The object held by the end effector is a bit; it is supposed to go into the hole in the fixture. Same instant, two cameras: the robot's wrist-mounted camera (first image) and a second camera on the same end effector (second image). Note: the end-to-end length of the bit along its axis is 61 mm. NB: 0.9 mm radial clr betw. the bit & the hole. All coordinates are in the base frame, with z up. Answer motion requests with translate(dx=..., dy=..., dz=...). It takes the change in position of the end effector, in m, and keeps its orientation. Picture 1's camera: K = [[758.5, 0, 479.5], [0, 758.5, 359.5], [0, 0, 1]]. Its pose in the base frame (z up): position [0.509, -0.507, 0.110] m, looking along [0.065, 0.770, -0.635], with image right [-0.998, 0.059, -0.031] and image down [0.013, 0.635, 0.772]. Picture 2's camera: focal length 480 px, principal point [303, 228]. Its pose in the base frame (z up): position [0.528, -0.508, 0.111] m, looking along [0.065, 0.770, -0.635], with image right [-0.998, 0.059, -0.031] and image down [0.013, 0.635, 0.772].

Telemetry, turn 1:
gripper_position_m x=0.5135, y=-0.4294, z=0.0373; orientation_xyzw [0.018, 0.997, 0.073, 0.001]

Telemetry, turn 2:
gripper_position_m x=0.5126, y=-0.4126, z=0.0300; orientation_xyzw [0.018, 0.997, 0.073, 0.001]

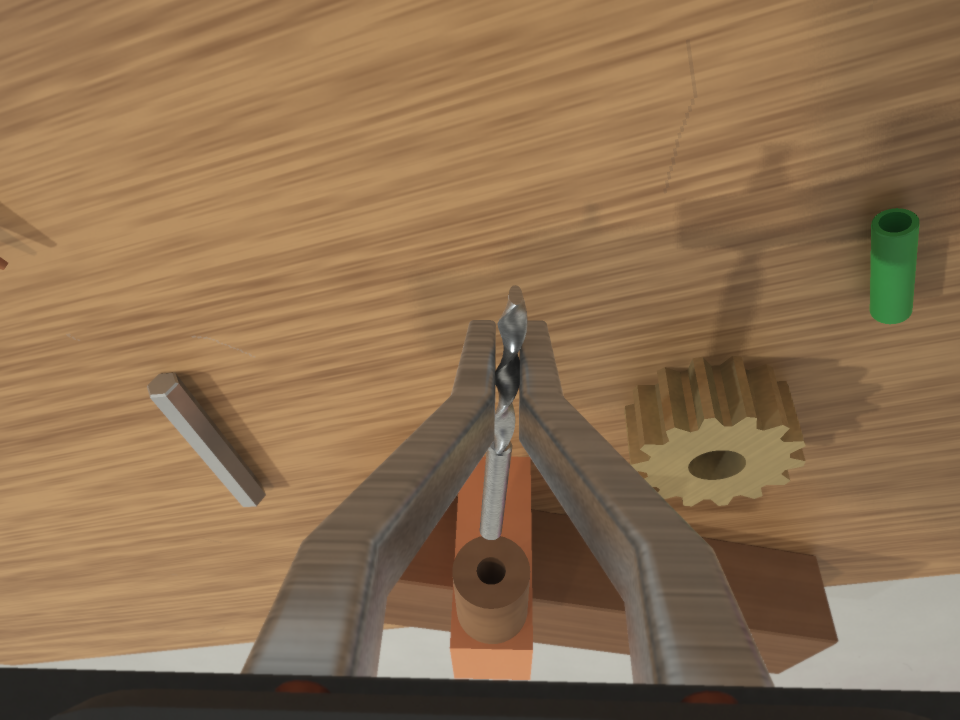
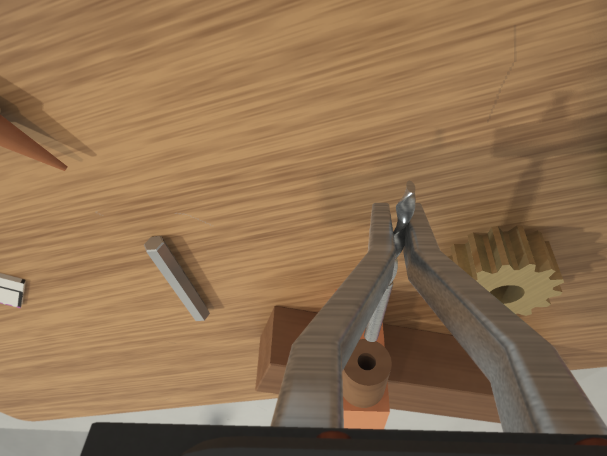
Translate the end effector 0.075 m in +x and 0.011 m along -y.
translate(dx=0.0750, dy=-0.0110, dz=0.0000)
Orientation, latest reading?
[0.018, 0.997, 0.073, 0.001]
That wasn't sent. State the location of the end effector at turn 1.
x=0.5135, y=-0.4294, z=0.0373
